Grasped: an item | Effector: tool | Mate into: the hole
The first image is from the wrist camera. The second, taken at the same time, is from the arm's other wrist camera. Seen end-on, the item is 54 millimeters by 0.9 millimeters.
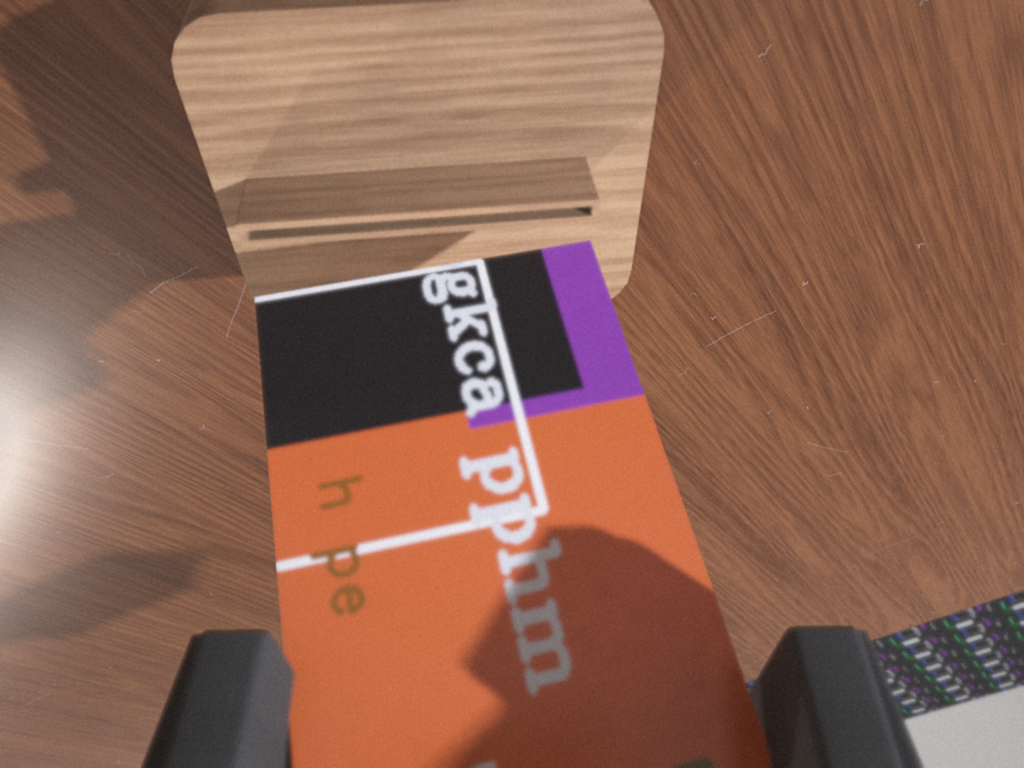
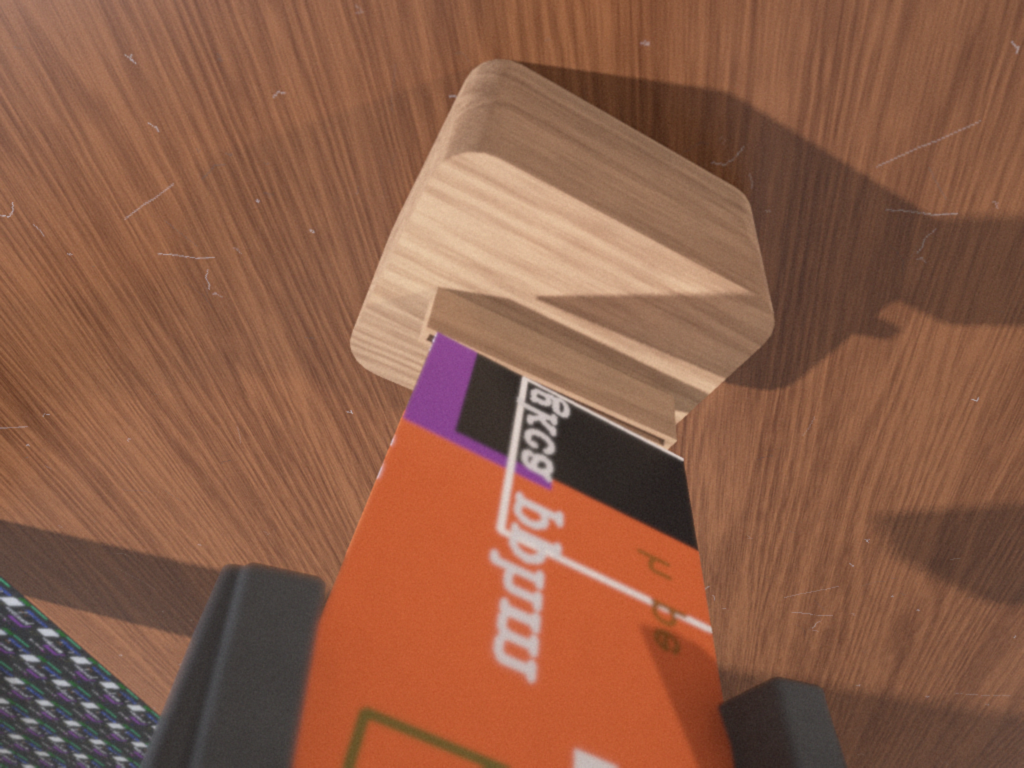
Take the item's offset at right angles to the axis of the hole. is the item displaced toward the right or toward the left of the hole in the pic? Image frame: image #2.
toward the right

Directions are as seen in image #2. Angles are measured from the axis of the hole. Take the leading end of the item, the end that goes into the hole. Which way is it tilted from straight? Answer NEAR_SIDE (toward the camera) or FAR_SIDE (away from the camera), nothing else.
FAR_SIDE

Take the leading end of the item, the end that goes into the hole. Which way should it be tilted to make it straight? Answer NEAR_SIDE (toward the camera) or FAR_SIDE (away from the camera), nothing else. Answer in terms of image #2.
NEAR_SIDE

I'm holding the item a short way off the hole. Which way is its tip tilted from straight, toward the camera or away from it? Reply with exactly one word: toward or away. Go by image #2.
away

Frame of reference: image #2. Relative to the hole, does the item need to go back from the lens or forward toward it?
Back from the lens, 4.4 mm.
